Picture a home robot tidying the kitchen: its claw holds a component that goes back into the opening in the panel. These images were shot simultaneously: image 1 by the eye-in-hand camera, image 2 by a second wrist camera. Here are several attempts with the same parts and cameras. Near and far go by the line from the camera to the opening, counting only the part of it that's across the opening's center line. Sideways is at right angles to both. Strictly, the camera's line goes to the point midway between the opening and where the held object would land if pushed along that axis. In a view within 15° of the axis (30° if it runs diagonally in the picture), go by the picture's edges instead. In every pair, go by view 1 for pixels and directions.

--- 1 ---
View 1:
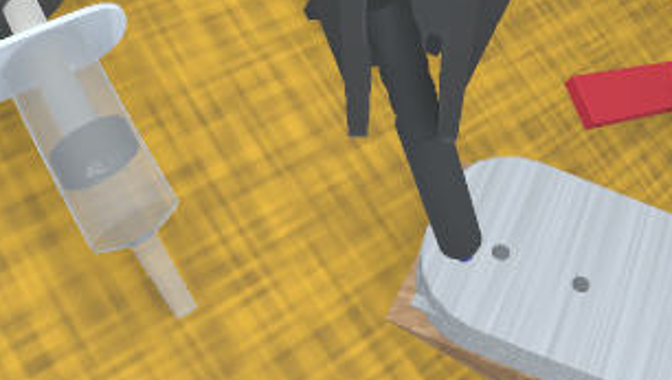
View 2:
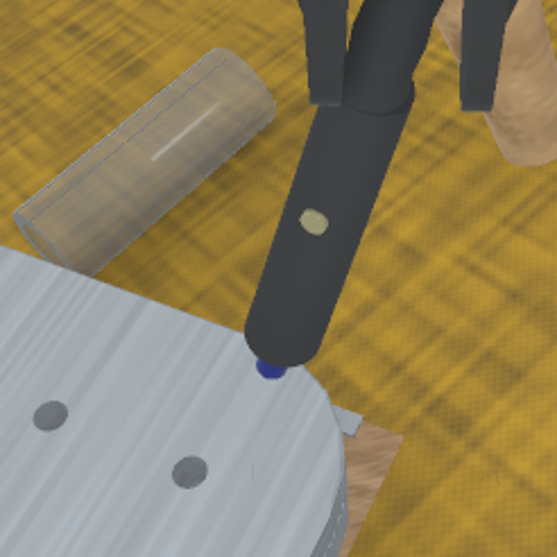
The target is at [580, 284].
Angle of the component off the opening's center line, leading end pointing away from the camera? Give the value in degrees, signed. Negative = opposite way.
9

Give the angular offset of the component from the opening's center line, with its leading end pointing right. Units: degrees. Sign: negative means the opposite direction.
14

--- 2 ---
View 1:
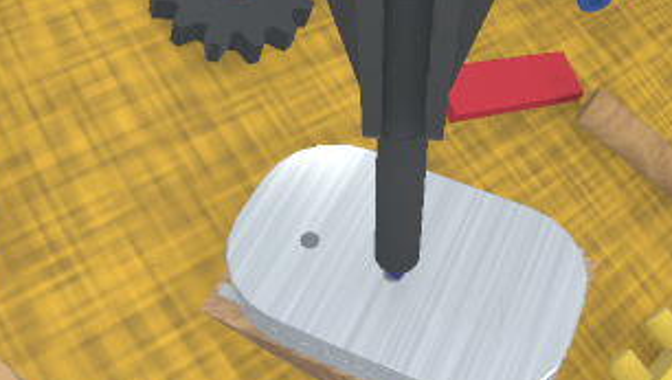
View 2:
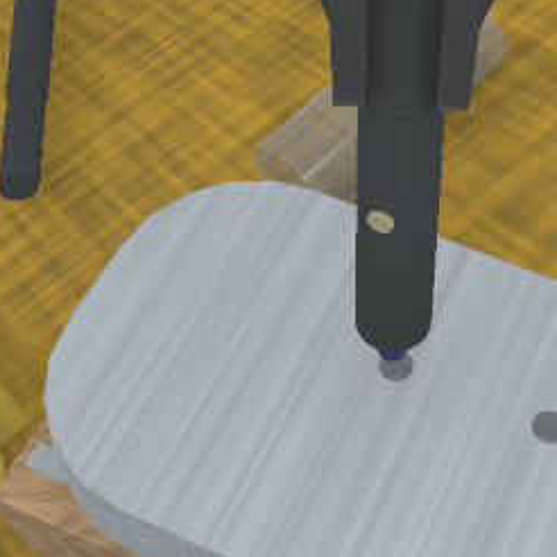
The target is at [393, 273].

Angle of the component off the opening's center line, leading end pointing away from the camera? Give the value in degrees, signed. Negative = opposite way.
0

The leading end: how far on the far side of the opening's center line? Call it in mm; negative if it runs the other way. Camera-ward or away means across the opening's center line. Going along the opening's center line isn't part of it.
-0.9

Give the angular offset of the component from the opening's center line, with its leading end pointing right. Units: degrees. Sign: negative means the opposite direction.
0
